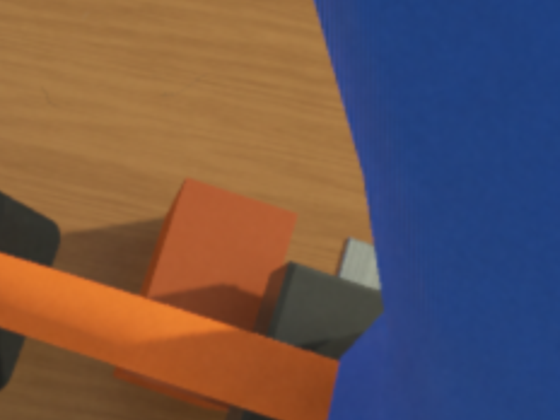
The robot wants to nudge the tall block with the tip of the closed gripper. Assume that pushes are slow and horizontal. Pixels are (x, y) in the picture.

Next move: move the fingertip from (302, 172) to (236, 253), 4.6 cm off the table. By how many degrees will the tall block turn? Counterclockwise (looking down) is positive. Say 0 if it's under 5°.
0
